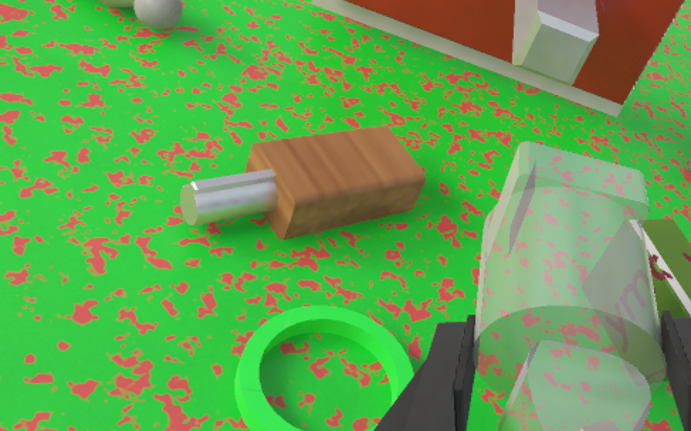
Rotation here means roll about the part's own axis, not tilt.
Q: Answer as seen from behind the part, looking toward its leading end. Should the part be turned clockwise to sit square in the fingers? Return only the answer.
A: no

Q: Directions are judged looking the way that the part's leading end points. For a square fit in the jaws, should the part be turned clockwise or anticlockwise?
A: anticlockwise

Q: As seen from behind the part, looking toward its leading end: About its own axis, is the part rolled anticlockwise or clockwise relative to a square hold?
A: clockwise

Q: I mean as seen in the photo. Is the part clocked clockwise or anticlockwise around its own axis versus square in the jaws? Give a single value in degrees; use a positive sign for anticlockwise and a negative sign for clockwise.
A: -18
